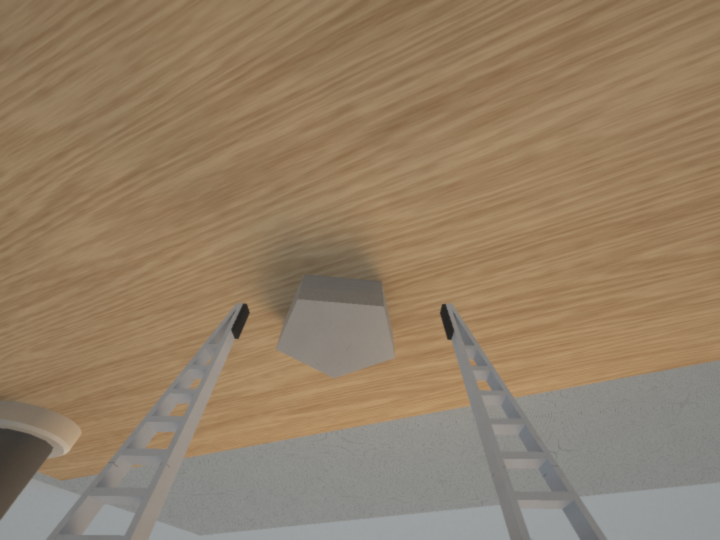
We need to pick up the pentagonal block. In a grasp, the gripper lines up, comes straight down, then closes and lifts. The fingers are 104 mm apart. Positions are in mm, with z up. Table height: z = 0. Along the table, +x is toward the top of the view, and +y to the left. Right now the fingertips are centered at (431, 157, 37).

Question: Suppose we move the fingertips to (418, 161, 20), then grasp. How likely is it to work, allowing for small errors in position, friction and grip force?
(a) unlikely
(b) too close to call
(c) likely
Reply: c

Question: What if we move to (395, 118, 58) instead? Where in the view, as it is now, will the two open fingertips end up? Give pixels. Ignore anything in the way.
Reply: (319, 381) and (506, 382)

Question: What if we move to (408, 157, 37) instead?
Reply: (257, 336) and (433, 336)

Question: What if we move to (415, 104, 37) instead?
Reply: (345, 328) and (526, 329)

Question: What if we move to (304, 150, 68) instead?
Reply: (284, 463) and (429, 464)
